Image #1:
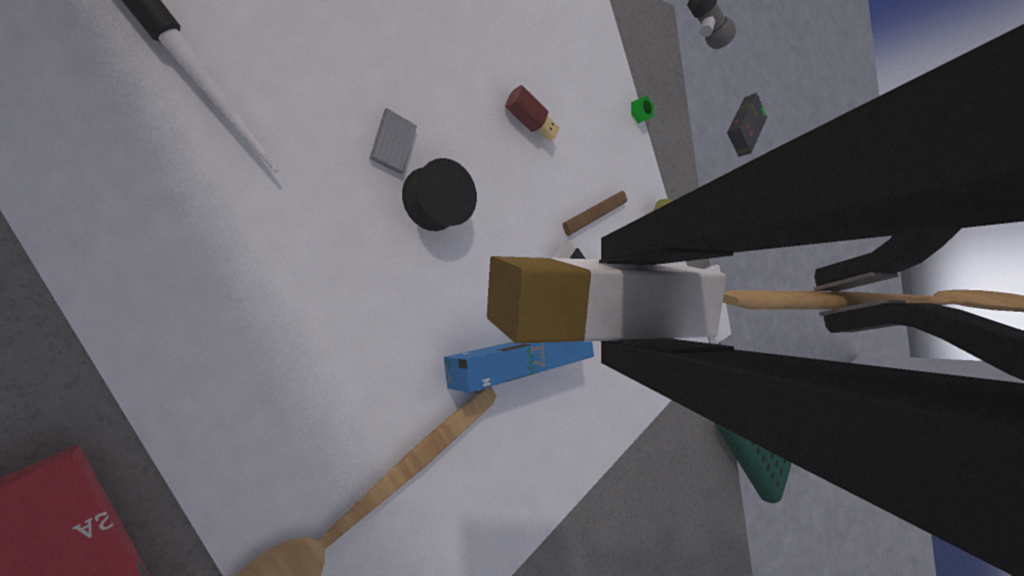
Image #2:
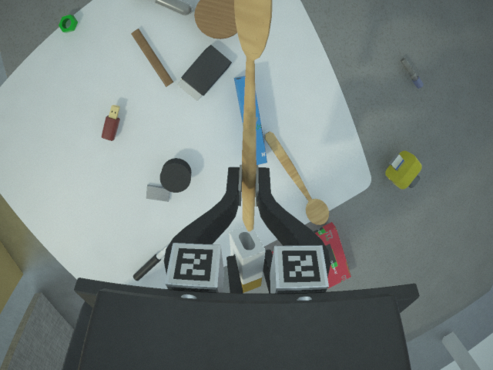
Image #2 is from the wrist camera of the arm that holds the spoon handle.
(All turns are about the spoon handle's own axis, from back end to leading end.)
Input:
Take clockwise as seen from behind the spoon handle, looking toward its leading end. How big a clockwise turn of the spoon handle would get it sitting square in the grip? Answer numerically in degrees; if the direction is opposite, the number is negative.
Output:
24
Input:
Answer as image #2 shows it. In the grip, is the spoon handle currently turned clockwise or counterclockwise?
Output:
counterclockwise
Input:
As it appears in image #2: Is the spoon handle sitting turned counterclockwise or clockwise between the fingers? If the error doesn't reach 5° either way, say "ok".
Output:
counterclockwise
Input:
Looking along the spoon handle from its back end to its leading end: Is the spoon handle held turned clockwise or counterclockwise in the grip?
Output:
counterclockwise
